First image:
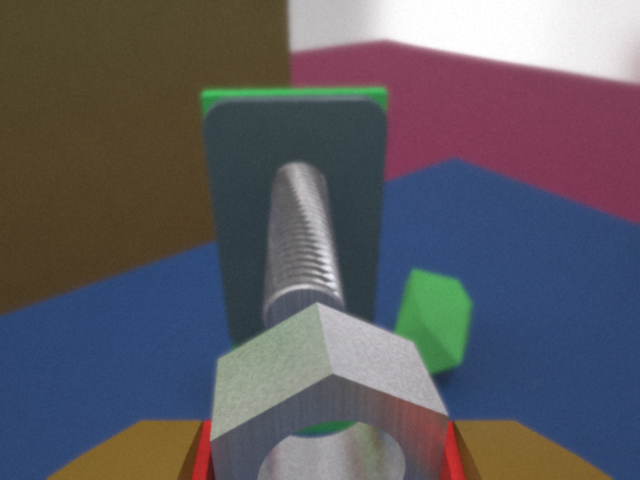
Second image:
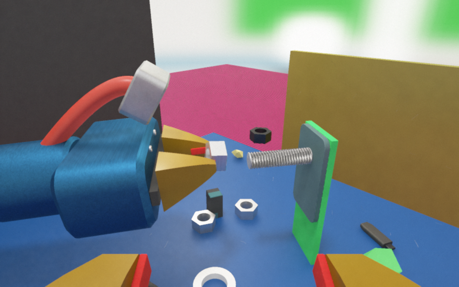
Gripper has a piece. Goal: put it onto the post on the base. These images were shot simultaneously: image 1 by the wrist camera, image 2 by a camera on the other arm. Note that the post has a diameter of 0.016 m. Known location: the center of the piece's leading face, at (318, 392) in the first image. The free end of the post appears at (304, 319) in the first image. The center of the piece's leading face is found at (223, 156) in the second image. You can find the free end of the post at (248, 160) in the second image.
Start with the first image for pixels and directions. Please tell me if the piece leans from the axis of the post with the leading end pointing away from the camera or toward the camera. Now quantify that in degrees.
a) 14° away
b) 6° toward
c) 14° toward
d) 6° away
d
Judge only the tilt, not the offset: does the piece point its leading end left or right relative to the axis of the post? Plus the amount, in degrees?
4° left
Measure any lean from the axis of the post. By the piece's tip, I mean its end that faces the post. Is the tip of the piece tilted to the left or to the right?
The tip is tilted to the left.
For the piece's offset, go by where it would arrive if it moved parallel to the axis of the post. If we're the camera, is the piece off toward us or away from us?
toward us
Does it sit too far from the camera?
No.
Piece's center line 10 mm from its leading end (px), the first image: (328, 451)
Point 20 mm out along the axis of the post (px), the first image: (308, 405)
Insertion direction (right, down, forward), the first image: [-0.06, -0.51, 0.86]
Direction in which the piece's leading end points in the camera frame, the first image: [-0.12, -0.42, 0.90]
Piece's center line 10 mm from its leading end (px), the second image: (211, 156)
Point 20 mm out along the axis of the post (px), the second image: (227, 162)
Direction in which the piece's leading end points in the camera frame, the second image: [0.96, -0.01, 0.27]
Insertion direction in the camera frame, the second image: [0.98, -0.08, 0.17]
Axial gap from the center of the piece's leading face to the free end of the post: 24 mm
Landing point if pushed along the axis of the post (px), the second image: (249, 154)
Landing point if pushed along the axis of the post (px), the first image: (311, 288)
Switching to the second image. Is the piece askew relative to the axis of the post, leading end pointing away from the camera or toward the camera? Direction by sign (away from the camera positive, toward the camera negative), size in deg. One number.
+6
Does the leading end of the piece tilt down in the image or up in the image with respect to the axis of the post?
Down
